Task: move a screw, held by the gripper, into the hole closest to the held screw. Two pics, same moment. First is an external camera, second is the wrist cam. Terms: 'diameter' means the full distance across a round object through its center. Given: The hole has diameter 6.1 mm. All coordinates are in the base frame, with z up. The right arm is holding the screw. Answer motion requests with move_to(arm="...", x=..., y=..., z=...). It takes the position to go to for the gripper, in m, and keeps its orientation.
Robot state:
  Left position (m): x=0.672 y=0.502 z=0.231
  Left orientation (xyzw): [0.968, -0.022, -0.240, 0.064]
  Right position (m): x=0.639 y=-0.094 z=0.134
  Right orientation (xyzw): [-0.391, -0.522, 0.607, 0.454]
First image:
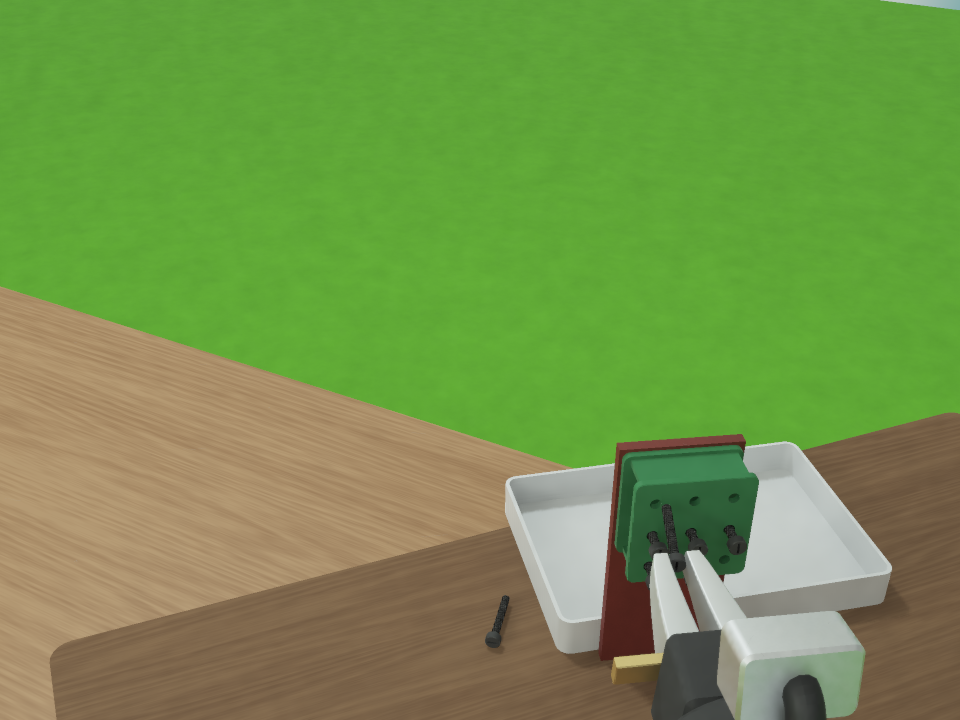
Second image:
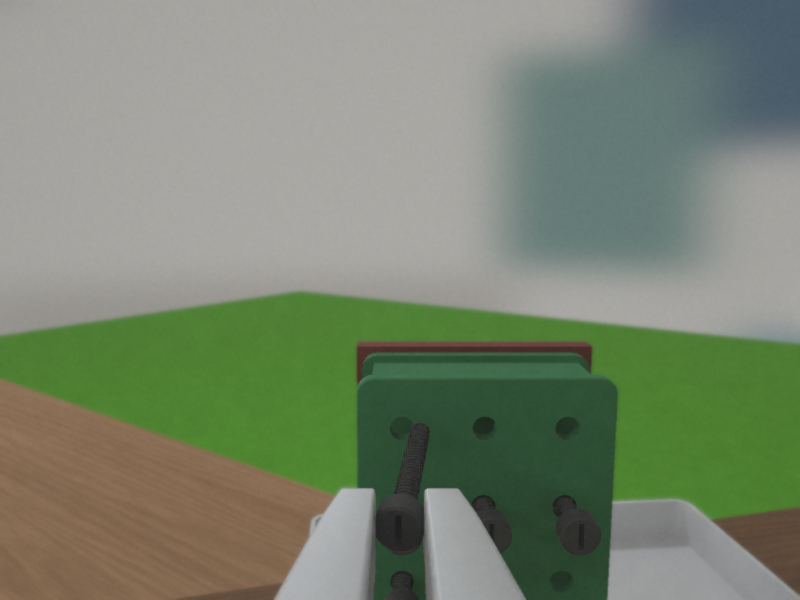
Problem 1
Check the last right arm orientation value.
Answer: [-0.391, -0.522, 0.607, 0.454]
